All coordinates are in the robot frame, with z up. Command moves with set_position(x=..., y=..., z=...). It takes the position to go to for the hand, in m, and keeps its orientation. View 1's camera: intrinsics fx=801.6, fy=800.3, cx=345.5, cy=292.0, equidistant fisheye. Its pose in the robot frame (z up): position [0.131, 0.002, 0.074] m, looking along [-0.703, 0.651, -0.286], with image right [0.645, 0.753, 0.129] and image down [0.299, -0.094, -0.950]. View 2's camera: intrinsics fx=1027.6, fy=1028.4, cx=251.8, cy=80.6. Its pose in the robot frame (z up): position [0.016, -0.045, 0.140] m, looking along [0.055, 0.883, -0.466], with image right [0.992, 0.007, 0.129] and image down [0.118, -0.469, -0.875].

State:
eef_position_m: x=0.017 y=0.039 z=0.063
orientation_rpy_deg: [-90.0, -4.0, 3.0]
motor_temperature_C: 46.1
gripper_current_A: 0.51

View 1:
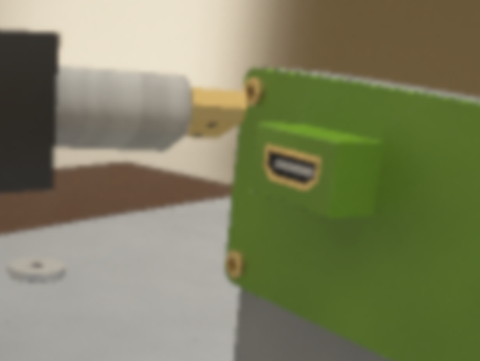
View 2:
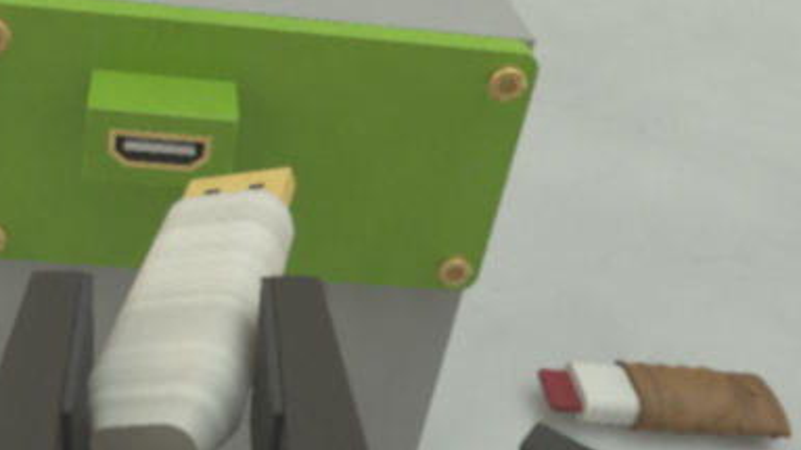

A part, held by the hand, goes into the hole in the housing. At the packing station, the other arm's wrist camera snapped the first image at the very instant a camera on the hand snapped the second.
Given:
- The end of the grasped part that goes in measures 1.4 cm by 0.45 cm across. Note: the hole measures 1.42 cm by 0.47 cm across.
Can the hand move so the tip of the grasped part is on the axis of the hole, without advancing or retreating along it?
set_position(x=0.006, y=0.038, z=0.053)
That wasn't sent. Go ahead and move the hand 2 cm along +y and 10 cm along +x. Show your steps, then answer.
Now at x=0.017 y=0.039 z=0.063
Move by x=0.100 y=0.020 z=0.000
x: 0.017 + 0.100 = 0.117
y: 0.039 + 0.020 = 0.059
z: 0.063 + 0.000 = 0.063
=> set_position(x=0.117, y=0.059, z=0.063)
